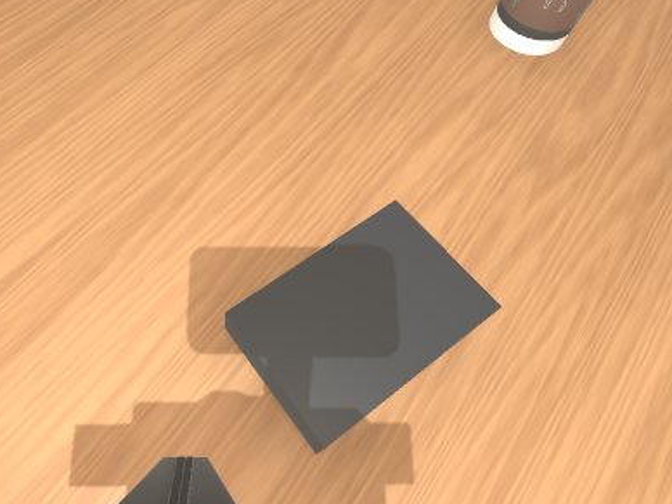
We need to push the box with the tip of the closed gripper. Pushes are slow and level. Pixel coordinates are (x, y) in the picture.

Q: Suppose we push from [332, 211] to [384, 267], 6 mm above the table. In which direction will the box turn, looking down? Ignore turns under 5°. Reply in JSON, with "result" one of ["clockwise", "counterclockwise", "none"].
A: {"result": "clockwise"}
